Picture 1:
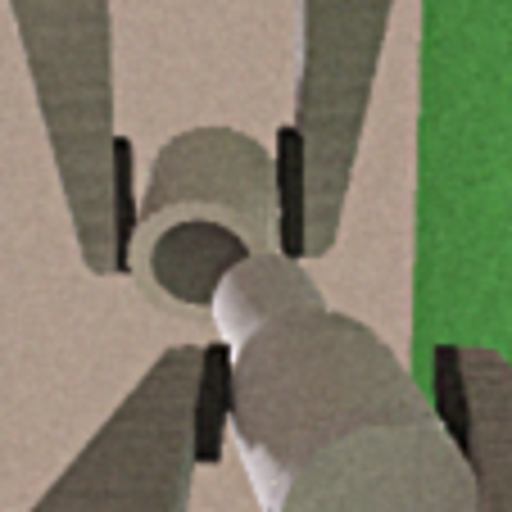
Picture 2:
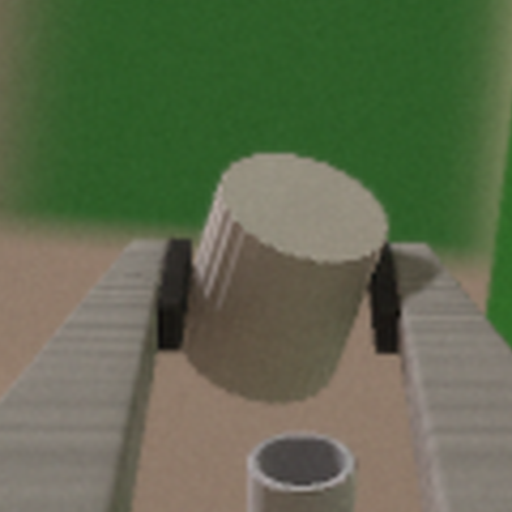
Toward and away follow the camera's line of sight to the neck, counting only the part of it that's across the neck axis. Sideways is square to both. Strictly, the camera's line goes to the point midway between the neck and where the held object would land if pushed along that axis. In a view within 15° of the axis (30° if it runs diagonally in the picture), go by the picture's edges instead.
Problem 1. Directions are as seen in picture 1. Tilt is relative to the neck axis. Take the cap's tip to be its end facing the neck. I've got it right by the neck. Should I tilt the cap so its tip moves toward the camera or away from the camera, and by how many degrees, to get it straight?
Tip toward the camera, 5.5°
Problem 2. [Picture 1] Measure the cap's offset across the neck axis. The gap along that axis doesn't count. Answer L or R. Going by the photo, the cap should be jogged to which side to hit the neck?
R
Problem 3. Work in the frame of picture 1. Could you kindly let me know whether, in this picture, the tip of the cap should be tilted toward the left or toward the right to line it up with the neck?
The tip should be tilted toward the right.
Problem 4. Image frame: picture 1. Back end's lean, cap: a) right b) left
a
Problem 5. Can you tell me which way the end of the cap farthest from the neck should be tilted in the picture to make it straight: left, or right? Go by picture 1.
Left
